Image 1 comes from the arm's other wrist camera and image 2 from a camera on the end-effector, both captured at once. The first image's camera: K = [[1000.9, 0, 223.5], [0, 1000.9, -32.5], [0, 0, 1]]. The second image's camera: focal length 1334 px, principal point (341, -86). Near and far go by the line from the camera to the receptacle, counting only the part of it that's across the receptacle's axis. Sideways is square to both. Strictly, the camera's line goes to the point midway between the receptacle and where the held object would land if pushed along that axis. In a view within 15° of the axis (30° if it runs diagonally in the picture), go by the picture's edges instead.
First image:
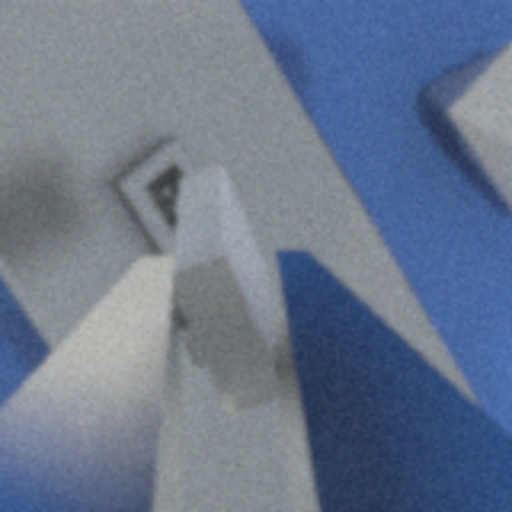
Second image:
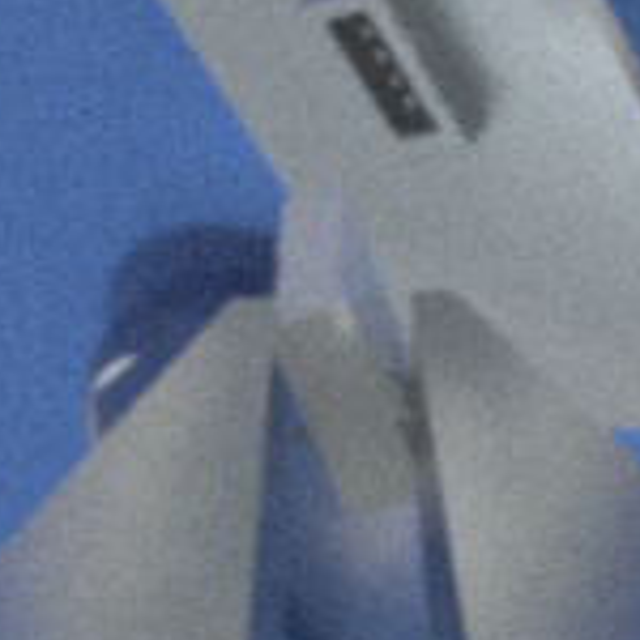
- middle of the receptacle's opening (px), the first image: (188, 218)
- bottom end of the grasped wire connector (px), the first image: (223, 225)
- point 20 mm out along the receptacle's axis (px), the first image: (264, 235)
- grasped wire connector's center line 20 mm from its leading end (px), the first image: (227, 323)
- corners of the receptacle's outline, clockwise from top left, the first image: (143, 187), (175, 160), (231, 248), (201, 276)
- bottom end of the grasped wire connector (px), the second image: (341, 263)
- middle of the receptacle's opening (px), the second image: (382, 76)
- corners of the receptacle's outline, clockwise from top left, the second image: (322, 20), (366, 8), (441, 131), (397, 140)
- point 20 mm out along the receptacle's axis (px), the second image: (284, 204)
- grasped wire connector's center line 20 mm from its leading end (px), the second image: (346, 395)
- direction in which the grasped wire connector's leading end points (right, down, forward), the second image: [-0.02, -0.23, 0.97]
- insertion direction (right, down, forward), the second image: [0.46, -0.49, 0.74]
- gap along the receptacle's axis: 22.3 mm
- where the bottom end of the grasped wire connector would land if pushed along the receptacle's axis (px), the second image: (444, 111)
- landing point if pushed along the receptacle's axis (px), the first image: (142, 208)
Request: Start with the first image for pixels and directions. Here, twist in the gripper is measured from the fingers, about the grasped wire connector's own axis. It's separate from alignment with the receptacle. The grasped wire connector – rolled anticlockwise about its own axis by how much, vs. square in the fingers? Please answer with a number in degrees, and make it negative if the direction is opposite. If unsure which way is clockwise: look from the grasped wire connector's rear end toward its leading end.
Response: +19.4
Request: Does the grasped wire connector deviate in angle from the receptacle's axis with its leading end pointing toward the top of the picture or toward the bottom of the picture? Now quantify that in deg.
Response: up, 26.8 deg
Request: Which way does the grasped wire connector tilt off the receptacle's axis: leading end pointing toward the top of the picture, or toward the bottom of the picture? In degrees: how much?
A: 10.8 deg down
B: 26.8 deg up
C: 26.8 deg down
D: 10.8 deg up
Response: B
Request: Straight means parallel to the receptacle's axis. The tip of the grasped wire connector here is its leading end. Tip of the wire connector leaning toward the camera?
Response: No
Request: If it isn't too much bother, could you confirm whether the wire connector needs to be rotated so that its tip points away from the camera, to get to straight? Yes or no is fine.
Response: No
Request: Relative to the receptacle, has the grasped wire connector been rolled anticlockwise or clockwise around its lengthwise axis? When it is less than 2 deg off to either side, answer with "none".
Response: clockwise
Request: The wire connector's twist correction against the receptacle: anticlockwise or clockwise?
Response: The twist correction is anticlockwise.
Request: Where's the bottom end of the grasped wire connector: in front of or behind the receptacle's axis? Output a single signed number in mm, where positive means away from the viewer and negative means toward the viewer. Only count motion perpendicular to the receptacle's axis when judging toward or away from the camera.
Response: -7.2
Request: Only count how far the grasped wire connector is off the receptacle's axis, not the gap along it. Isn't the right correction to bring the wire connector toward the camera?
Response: No
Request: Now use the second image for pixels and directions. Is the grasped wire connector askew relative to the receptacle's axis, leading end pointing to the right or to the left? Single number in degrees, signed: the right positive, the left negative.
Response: -15.4
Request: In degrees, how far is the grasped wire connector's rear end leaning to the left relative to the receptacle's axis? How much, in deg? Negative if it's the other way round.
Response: -15.4
